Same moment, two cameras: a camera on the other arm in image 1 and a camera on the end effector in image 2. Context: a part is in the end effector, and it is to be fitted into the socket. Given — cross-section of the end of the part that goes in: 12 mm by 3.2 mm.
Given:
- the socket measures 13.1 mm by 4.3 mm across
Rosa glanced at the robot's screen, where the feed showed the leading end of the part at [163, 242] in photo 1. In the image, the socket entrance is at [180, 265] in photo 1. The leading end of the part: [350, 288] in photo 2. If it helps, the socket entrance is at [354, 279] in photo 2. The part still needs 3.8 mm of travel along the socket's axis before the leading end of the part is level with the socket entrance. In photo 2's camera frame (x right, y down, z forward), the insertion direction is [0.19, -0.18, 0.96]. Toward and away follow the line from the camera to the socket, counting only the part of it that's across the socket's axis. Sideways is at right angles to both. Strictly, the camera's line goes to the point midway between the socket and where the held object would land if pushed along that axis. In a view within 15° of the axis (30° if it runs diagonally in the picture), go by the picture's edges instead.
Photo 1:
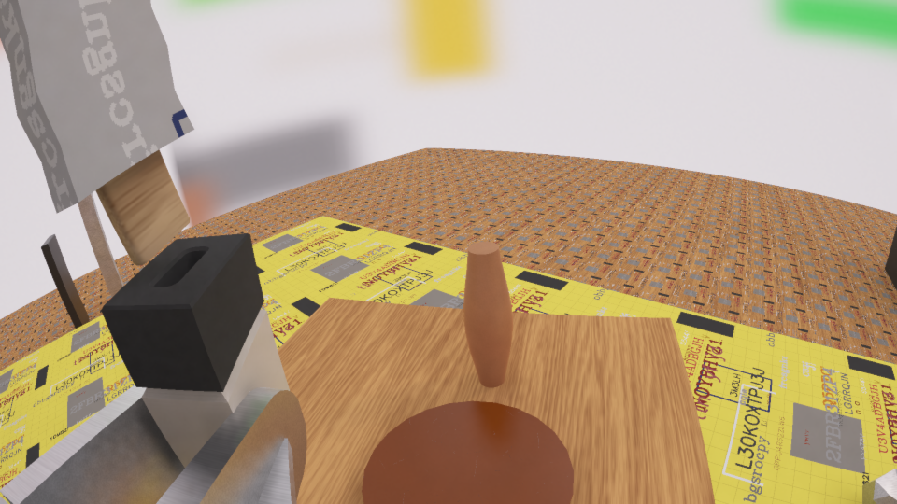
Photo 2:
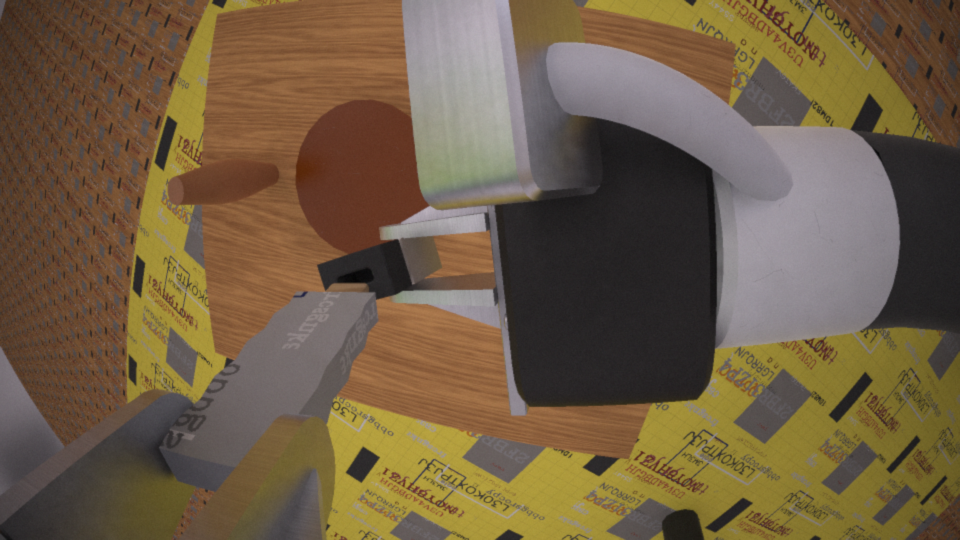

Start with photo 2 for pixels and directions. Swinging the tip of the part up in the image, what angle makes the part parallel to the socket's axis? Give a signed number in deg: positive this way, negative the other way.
-13

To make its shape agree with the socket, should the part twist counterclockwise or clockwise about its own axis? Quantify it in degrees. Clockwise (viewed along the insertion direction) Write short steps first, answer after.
Across its tip, its midline runs from [332, 288] to [368, 288]
Matched to the socket, that would run from [334, 293] to [367, 283]
So it's rolled about 17° clockwise
Answer: 17 degrees counterclockwise

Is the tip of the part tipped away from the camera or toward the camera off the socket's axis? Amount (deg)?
6 degrees away

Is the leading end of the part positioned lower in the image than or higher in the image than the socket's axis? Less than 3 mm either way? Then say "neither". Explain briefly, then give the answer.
Tip at [350, 288], socket at [354, 279]
Gap along the axis ≈ 3.8 mm
Pushed straight in, it lands at [356, 285]
Its miss has a component of 6.6 px down in the image
Scale that way ≈ 3.31 px/mm
Offset = 6.6 / 3.31 = 2.0 mm
Answer: neither
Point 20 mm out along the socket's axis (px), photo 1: [154, 128]
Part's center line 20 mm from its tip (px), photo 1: [108, 116]
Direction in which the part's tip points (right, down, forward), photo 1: [0.18, 0.82, 0.54]
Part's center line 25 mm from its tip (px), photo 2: [319, 328]
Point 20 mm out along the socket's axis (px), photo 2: [317, 294]
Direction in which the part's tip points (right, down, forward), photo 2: [0.00, -0.35, 0.94]
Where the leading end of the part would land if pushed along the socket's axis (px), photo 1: [169, 266]
